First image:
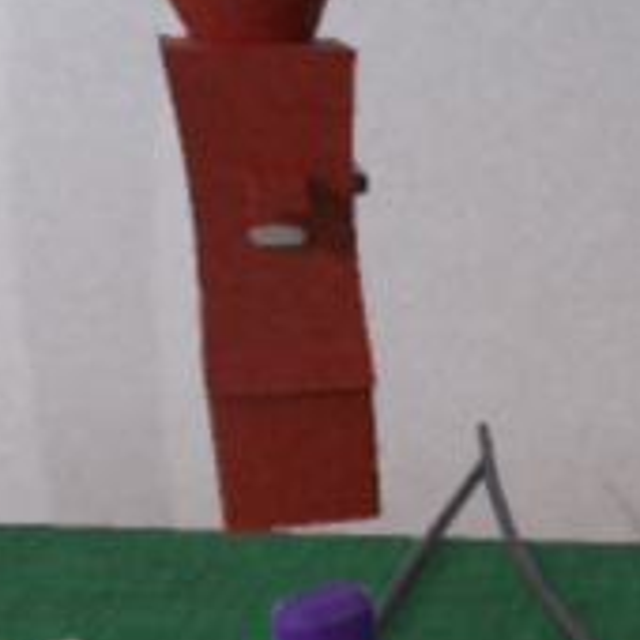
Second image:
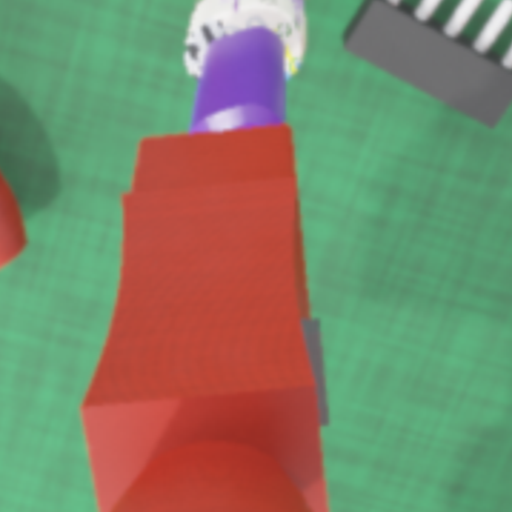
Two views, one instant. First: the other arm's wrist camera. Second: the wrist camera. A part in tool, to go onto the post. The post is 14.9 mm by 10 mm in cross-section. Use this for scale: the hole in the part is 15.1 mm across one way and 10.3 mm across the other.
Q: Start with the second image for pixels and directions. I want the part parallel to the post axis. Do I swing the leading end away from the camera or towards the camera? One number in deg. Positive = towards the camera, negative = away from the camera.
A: 1
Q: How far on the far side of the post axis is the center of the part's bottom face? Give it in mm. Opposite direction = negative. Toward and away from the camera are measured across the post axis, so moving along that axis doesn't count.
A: -2
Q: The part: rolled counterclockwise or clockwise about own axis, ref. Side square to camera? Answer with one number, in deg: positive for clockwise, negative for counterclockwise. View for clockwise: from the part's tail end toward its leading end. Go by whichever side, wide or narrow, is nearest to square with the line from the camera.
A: -8
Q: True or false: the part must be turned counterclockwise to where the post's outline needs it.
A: True
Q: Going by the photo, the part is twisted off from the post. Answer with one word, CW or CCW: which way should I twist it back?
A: CCW
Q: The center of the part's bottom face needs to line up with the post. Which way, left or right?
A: right
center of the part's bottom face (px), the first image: [299, 504]
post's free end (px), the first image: [321, 594]
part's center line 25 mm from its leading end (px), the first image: [281, 323]
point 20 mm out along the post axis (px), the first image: [302, 464]
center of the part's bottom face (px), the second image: [221, 181]
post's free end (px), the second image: [235, 146]
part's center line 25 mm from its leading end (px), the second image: [217, 285]
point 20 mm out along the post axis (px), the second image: [228, 218]
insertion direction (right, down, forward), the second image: [0.02, -0.34, 0.94]
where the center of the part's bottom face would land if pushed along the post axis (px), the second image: [226, 135]
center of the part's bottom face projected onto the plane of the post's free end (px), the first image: [311, 590]
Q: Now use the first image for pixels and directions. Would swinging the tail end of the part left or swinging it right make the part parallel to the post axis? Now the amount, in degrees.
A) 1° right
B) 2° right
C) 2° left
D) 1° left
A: C
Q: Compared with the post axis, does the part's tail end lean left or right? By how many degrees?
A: 2° right
